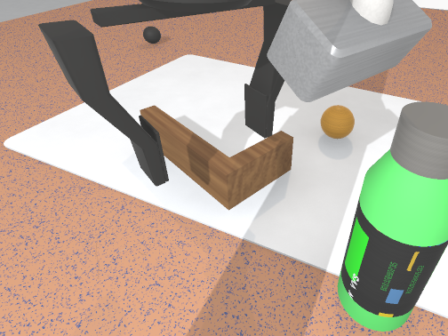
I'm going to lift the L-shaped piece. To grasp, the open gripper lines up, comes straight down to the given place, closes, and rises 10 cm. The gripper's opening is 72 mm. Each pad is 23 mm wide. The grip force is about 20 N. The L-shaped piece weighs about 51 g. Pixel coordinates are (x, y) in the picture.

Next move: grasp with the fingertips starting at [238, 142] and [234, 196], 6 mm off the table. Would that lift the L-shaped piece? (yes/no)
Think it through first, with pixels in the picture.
Way in: a finger hits the L-shaped piece at [240, 167].
Answer: no
